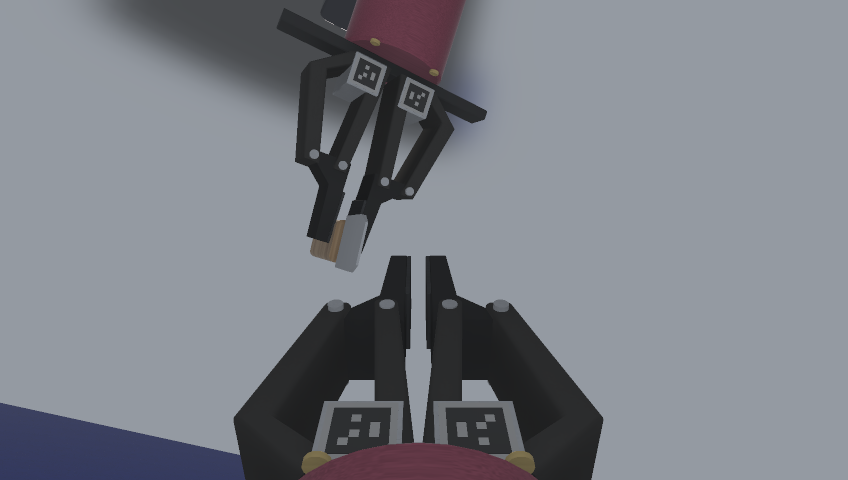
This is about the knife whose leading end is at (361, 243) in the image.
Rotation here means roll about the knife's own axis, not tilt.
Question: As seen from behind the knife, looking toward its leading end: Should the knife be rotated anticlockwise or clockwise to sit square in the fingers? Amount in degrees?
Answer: 4° anticlockwise
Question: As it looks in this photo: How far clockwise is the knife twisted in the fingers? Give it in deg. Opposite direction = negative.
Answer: -4
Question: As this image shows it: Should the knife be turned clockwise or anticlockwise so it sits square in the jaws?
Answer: clockwise
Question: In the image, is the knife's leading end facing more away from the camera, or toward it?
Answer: toward
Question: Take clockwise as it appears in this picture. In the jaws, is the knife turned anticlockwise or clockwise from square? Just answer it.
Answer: anticlockwise
